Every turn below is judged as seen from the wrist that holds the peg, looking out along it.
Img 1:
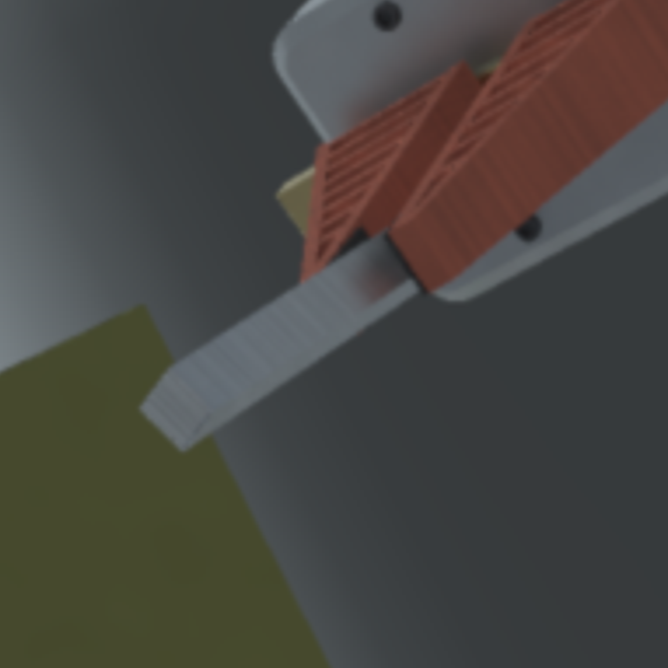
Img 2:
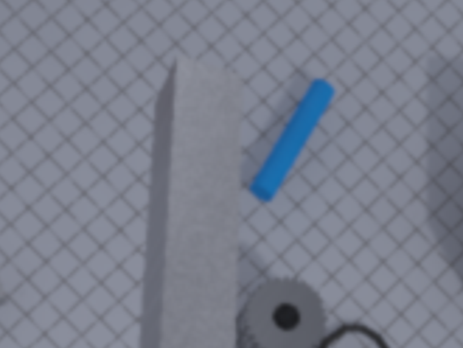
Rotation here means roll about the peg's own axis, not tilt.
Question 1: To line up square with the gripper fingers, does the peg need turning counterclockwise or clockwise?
counterclockwise
